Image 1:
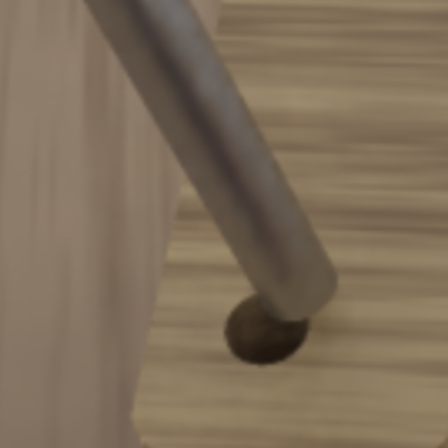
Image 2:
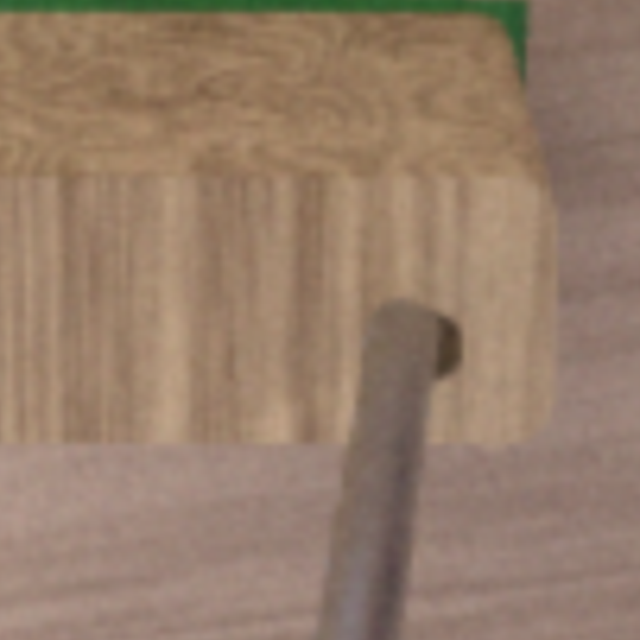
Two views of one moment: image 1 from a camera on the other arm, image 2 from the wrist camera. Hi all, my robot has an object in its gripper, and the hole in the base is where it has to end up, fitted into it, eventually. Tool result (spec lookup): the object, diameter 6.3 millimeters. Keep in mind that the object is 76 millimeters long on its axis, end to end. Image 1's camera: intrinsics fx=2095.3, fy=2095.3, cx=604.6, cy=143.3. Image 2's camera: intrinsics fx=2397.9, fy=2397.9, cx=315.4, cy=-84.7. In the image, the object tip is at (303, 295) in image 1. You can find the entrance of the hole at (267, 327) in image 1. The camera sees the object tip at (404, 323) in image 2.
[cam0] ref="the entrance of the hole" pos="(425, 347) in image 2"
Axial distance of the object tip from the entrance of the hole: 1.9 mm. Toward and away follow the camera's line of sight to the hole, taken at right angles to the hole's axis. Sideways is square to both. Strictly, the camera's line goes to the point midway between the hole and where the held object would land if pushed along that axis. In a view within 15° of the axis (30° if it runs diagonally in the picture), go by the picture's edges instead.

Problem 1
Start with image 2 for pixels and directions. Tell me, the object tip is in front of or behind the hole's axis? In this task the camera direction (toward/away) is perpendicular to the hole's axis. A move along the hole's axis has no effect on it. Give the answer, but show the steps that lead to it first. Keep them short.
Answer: Image 2: tip at (404, 323), hole at (425, 347)
Image 1: tip at (303, 295), hole at (267, 327)
Let g be the gap along the axis, d the offset away from image 2's camera, and s the offset to the right in image 2
s ≈ -1.7 mm
In image 2 it looks -2.2 mm out along the axis: 0.41 g + 0.91 d + 0.01 s = -2.2
In image 1 it looks 3.6 mm across the axis (right is positive): -0.93 d - 0.37 s = 3.6
Solving: g = 1.8 mm, d = -3.2 mm
Final answer: In front

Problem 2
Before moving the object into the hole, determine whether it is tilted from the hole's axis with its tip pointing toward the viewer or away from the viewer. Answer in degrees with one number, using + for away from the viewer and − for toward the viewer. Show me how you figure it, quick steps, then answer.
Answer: If it were straight, the object would be seen about 23° from end-on
It's seen about 34° from end-on
Its back end leans 34 - 23 = 11° away from the viewer, so its tip points toward the viewer
Final answer: -11

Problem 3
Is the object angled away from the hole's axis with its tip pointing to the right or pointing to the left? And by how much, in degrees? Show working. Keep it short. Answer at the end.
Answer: Tip at (404, 323)
30 mm back along its center line: (371, 545)
If it were straight, that would be at (418, 483)
The difference has a component of 53.1 px to the left
At about 13.17 px/mm, that's 53.1 / 13.17 = 4.0 mm
Its back end leans asin(4.0 / 30) = 8° that way, so its tip points to the right
Final answer: 8° right
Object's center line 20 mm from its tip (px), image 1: (210, 130)
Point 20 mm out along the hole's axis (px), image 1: (213, 191)
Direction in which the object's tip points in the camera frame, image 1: [0.23, 0.65, 0.72]
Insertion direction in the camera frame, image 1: [0.06, 0.56, 0.82]
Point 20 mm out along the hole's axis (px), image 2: (436, 449)
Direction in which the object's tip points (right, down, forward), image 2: [0.12, -0.41, 0.90]
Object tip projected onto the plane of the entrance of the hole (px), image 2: (403, 315)
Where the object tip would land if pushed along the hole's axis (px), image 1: (308, 307)

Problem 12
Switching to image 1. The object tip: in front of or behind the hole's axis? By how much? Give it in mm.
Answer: 0.5 mm behind

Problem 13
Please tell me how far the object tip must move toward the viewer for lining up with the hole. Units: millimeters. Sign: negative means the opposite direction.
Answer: +0.5

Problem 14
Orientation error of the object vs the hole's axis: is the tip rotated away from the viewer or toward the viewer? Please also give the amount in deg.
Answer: 11° toward

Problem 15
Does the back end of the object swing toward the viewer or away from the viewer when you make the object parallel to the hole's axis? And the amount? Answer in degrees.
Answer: 11° toward
